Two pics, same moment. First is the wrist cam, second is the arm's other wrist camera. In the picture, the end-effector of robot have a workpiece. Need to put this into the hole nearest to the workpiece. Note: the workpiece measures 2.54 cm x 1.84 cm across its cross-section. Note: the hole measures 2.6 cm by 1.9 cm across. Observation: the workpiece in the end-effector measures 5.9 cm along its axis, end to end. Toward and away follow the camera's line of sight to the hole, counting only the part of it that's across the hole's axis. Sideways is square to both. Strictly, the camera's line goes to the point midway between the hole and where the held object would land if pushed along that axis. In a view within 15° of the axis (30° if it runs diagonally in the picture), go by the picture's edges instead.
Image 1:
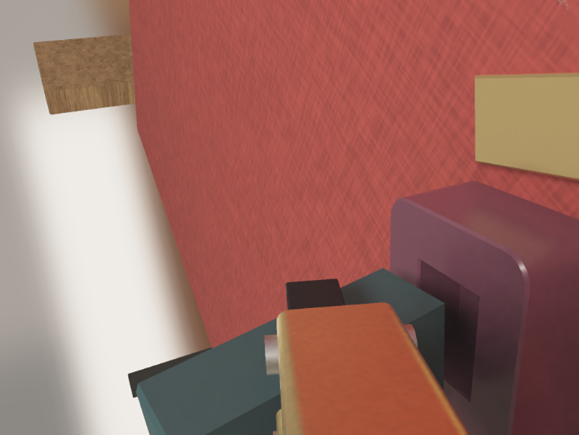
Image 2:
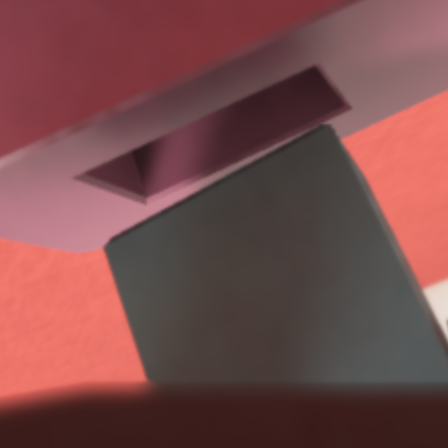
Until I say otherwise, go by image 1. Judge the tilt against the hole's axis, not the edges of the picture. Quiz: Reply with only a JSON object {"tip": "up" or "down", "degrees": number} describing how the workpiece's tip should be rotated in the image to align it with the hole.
{"tip": "down", "degrees": 8}

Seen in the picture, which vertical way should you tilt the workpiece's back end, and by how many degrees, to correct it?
Up, 8°

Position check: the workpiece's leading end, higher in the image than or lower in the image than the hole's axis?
Higher

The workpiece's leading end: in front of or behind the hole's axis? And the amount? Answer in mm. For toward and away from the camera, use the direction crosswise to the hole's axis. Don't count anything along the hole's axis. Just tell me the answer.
0 mm

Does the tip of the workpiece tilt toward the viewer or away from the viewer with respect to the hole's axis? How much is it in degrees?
3 deg away

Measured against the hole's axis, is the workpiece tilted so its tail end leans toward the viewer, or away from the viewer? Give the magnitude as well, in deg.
3 deg toward
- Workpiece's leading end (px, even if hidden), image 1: (415, 330)
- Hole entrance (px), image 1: (443, 328)
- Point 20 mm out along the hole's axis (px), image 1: (368, 355)
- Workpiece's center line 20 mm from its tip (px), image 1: (344, 370)
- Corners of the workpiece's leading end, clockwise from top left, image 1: (388, 271), (444, 303), (443, 391), (391, 353)
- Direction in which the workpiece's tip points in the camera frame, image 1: [0.84, -0.32, 0.44]
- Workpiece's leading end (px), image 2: (242, 201)
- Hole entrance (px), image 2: (224, 140)
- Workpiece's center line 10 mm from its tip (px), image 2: (278, 286)
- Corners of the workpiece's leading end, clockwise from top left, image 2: (111, 236), (321, 123), (354, 171), (172, 269)
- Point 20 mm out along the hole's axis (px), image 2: (291, 318)
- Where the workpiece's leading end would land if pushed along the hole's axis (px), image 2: (221, 145)
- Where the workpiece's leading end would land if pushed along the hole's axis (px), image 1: (439, 322)

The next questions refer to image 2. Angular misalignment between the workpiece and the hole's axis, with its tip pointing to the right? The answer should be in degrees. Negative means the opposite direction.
-2
